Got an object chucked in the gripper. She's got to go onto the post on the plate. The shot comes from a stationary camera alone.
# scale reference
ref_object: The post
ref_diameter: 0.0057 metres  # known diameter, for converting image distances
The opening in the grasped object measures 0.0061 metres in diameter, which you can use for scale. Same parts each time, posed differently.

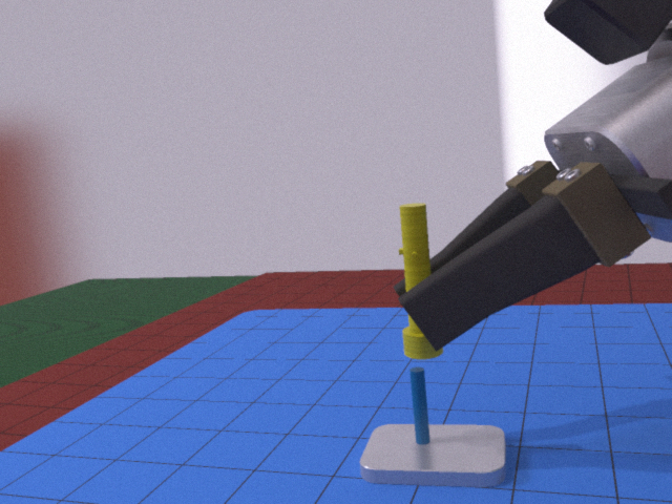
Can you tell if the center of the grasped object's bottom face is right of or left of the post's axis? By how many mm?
3.2 mm right
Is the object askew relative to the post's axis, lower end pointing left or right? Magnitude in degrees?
0 degrees
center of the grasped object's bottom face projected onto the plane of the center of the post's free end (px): (425, 368)

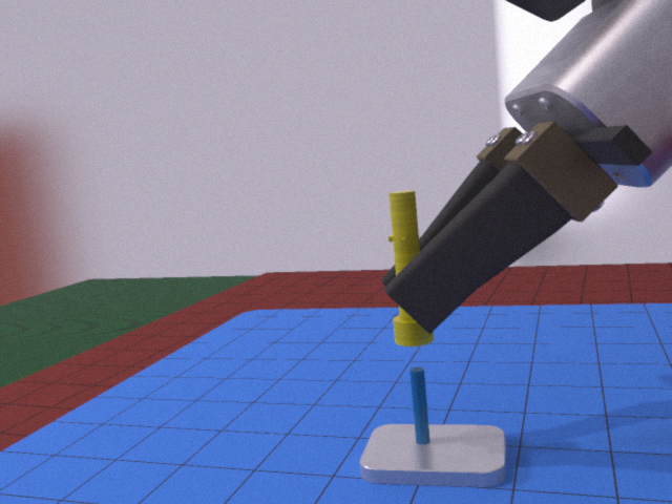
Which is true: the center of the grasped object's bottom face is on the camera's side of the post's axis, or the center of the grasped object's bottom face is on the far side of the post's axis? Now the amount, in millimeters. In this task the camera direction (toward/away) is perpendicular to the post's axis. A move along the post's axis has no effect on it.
0.0 mm
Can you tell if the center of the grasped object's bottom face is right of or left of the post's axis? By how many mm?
0.0 mm
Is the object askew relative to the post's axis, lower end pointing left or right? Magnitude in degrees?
0 degrees
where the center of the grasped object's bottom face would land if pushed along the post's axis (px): (416, 369)

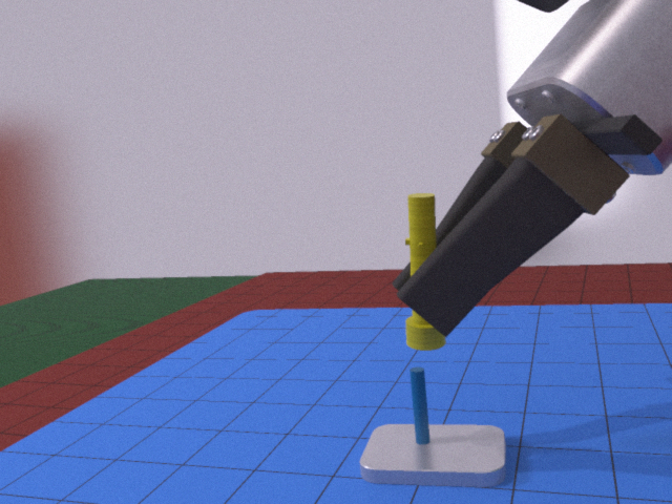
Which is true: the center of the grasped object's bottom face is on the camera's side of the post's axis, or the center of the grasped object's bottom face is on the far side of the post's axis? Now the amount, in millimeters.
0.4 mm to the camera's side
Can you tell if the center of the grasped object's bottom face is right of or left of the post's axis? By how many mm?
4.4 mm right
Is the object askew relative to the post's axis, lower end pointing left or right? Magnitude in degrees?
2 degrees left
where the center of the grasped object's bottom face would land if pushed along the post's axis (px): (428, 369)

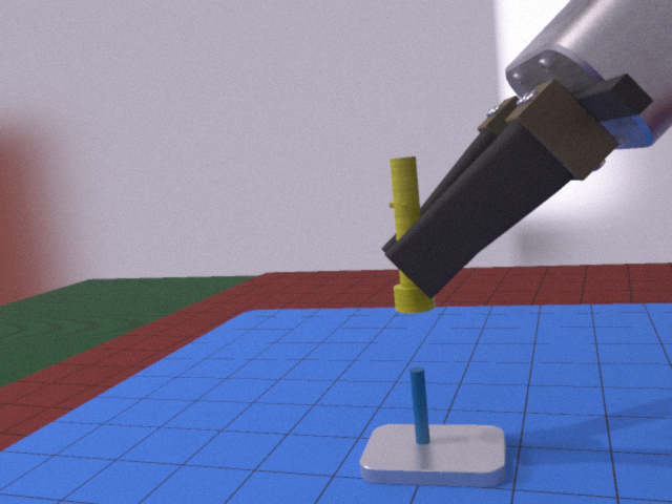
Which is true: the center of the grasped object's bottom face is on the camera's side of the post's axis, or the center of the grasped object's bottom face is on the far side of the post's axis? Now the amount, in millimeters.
0.2 mm to the far side
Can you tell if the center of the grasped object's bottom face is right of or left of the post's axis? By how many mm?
1.4 mm right
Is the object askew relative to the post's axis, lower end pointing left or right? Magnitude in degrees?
0 degrees
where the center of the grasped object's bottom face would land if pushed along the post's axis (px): (420, 369)

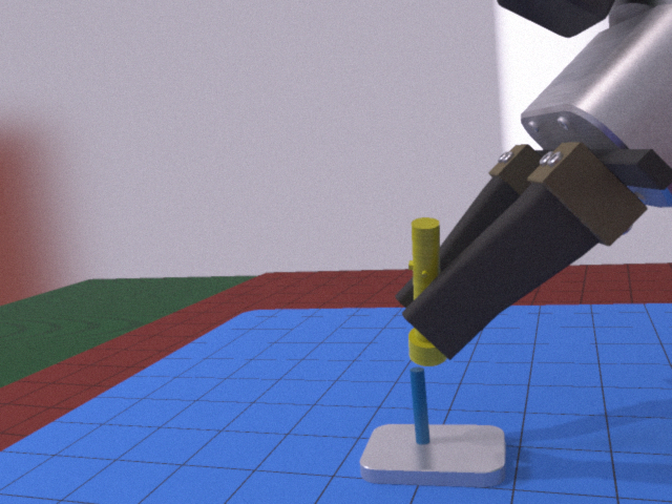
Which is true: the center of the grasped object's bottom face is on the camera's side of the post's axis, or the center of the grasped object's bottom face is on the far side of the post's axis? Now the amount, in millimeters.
2.3 mm to the far side
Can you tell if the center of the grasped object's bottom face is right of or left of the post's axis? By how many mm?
4.9 mm right
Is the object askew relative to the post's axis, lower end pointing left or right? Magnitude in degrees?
2 degrees left
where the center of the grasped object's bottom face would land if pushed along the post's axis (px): (429, 366)
